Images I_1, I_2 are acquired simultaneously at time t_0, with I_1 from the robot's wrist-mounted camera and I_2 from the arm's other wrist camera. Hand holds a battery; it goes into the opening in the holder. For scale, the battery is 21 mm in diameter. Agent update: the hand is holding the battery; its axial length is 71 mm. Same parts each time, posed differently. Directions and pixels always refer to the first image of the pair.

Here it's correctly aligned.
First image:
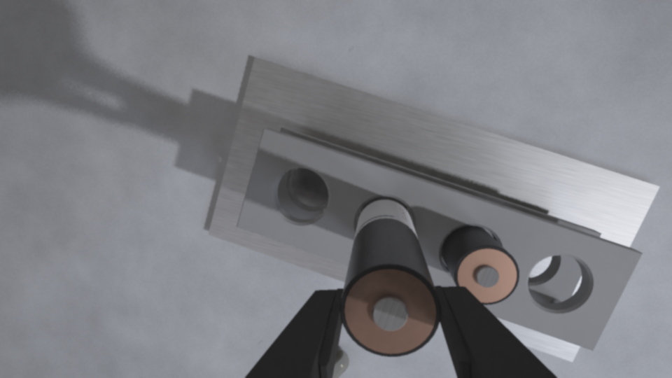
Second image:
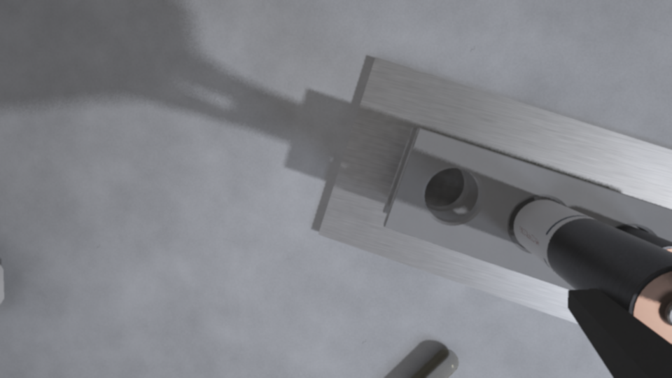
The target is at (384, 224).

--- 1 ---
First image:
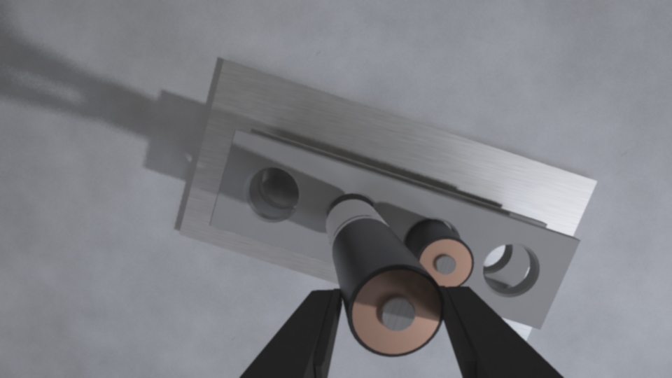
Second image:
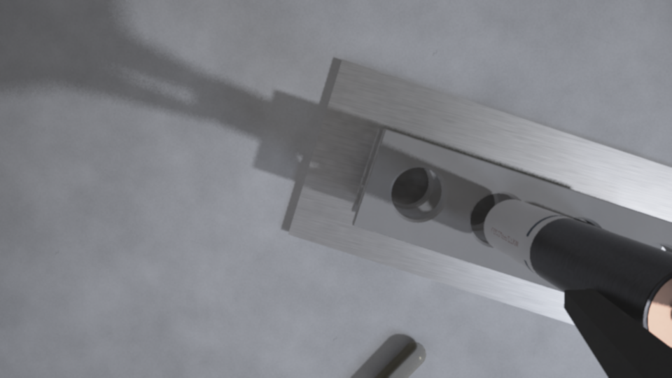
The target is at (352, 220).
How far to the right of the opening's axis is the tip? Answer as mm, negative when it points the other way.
-0.1
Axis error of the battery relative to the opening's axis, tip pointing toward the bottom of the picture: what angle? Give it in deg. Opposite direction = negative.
0
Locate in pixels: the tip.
(352, 225)
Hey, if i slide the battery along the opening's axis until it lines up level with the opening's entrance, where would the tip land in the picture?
(352, 218)
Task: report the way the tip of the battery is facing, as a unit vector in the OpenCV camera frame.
[-0.09, -0.17, 0.98]
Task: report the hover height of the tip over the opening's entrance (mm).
11.0 mm

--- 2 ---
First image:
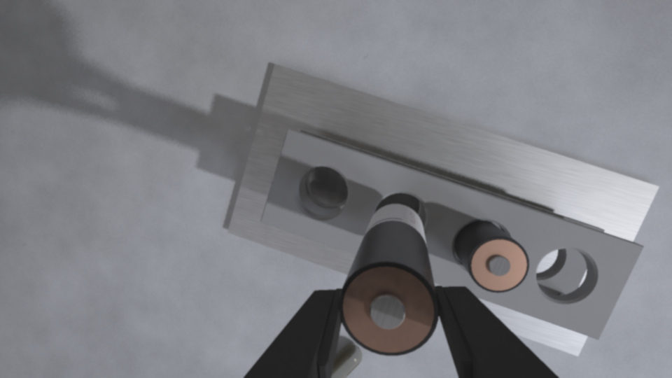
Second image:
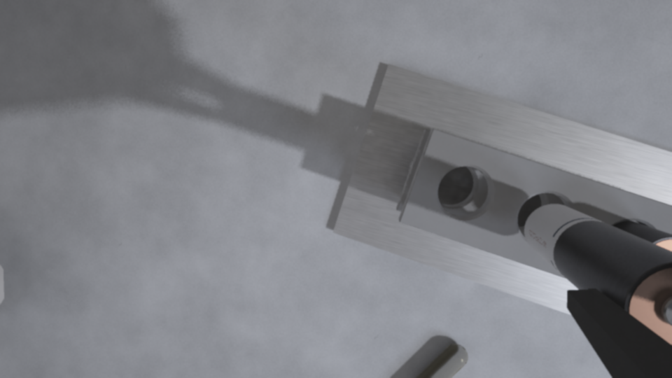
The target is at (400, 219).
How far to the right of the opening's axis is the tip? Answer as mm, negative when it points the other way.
-2.6
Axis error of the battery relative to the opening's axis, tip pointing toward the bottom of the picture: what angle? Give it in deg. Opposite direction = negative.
0
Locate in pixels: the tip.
(395, 230)
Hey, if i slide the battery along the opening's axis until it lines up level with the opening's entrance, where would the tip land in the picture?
(394, 223)
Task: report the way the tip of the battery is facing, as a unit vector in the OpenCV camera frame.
[0.18, -0.13, 0.97]
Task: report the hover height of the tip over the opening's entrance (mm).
12.3 mm

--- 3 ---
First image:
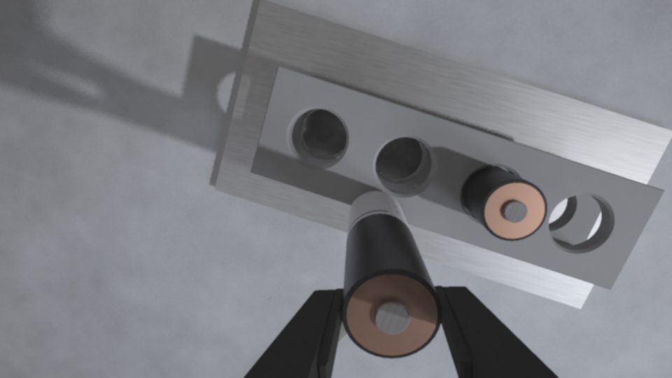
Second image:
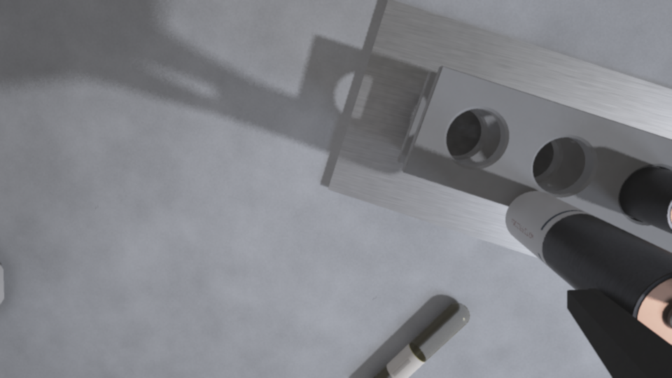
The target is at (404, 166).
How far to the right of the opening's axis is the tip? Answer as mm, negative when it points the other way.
-10.9
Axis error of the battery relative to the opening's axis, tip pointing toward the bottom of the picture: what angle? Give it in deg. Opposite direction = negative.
0
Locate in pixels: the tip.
(375, 217)
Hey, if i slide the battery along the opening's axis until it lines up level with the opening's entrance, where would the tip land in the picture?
(375, 214)
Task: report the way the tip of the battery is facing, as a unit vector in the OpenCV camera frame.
[0.05, -0.22, 0.97]
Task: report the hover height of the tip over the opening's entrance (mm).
3.3 mm

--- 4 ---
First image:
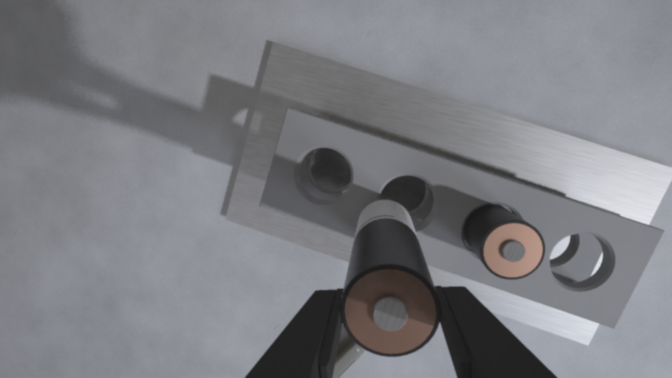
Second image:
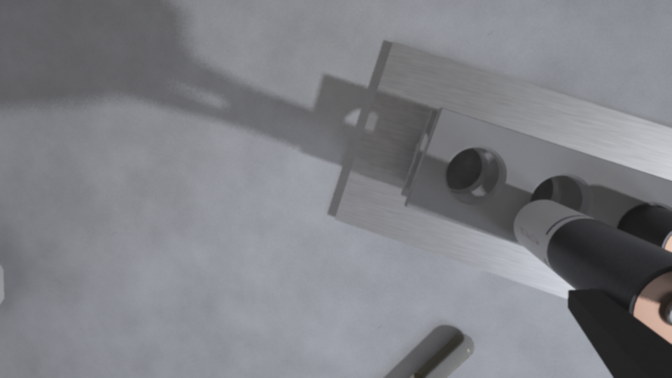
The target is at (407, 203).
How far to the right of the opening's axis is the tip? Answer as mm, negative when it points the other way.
-8.8
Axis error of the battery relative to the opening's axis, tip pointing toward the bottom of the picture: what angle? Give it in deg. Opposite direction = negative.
0
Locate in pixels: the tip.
(384, 225)
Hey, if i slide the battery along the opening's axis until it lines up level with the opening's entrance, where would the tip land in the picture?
(384, 222)
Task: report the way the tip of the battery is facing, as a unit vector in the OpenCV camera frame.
[0.11, -0.16, 0.98]
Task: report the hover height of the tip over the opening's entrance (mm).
5.2 mm
